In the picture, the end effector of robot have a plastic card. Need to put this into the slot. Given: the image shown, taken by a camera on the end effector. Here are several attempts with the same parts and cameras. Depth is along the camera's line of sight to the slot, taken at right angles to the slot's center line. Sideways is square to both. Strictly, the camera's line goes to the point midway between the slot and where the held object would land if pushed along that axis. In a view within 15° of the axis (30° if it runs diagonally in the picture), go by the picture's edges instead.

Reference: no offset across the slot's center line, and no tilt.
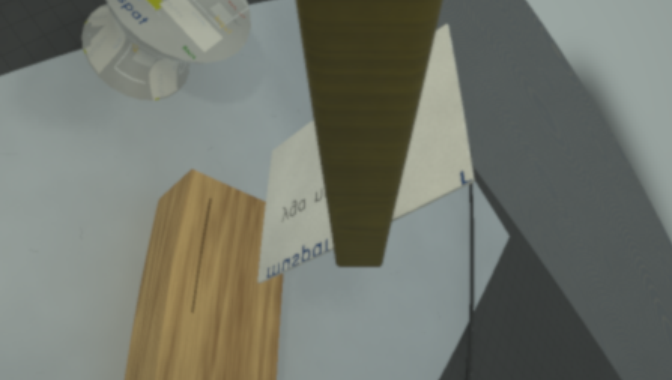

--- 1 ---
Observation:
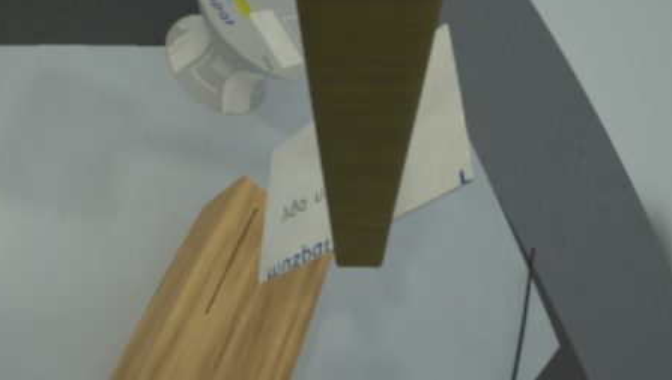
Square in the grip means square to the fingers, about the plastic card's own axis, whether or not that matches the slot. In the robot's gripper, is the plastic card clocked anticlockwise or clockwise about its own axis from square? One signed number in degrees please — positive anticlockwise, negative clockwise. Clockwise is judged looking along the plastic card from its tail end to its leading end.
0.0
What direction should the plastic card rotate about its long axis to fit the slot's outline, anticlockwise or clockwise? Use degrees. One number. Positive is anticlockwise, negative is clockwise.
-17.8
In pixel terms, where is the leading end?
(266, 213)
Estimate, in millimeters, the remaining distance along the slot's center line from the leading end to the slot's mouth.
29.8 mm

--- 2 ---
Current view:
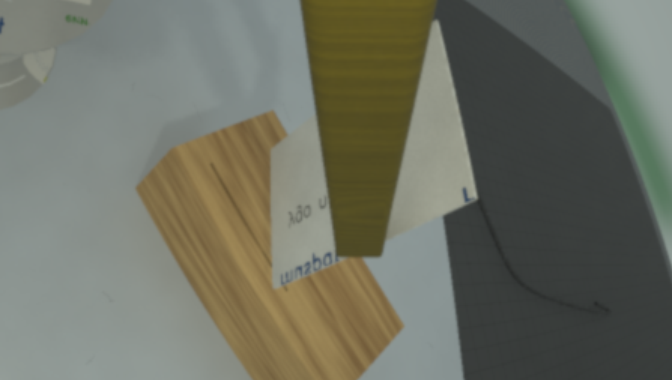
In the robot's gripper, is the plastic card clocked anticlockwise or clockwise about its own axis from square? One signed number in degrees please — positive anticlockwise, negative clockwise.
+8.5
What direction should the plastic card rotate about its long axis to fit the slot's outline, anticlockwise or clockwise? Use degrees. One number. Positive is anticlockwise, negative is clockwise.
+36.8
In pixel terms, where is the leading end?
(271, 215)
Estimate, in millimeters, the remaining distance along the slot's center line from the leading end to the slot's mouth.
8.6 mm

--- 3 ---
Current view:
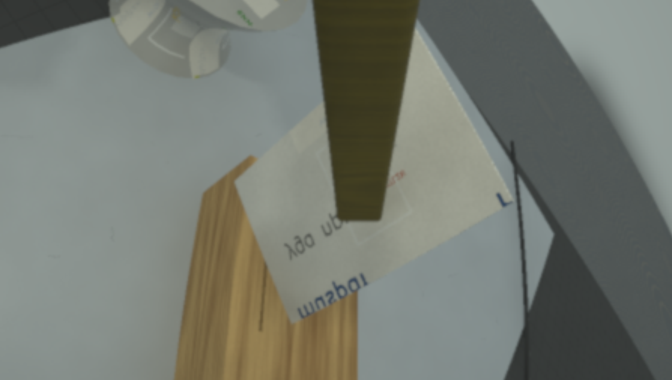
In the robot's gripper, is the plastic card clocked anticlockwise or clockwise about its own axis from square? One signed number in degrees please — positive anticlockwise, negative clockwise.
+27.8
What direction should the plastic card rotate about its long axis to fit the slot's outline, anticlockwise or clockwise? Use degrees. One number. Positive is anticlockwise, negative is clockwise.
-27.8
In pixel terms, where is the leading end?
(261, 250)
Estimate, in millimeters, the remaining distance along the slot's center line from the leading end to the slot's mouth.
3.0 mm

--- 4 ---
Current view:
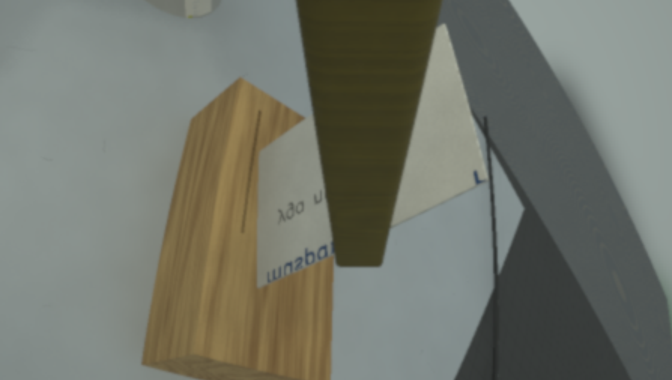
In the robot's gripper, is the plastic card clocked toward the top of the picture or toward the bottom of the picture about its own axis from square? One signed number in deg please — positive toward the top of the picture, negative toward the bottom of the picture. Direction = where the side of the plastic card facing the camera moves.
-4.4
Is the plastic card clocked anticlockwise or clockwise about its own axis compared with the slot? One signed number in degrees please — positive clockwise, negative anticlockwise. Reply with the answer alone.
-4.4
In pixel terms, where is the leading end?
(258, 215)
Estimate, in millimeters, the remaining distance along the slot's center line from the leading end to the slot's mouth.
1.4 mm

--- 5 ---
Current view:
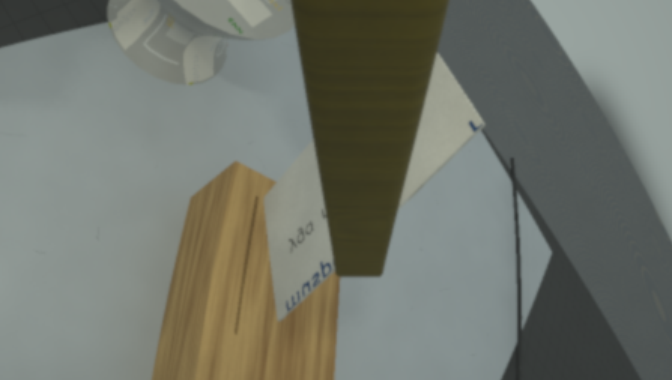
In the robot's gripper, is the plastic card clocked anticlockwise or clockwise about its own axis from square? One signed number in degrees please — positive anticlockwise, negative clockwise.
+0.4
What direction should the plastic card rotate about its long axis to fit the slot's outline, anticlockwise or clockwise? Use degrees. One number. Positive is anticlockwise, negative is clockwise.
-2.6
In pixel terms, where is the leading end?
(270, 254)
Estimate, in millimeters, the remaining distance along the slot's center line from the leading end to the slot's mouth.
11.0 mm

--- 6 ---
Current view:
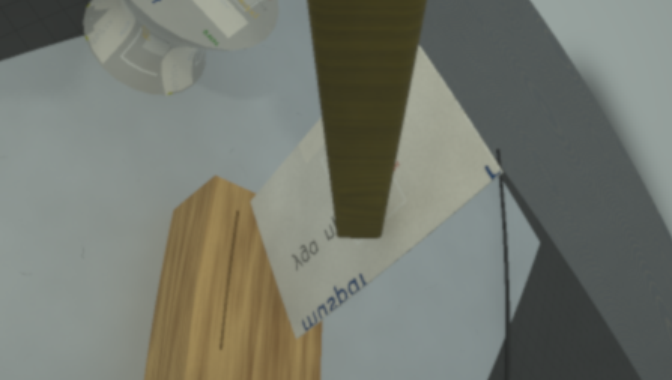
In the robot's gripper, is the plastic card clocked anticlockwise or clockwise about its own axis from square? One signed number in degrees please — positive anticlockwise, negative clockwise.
+17.0
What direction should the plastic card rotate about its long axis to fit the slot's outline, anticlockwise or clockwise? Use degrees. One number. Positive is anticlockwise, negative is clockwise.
-16.4
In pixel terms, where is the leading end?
(271, 266)
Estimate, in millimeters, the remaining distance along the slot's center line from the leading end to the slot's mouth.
17.0 mm
